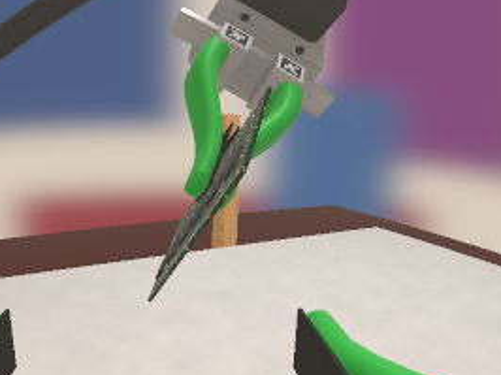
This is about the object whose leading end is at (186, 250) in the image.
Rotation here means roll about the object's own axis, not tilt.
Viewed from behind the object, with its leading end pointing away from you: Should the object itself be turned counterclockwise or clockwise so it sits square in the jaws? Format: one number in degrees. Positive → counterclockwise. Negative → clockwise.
3

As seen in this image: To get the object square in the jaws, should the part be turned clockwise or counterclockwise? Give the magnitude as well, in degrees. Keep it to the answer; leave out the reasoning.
3° clockwise
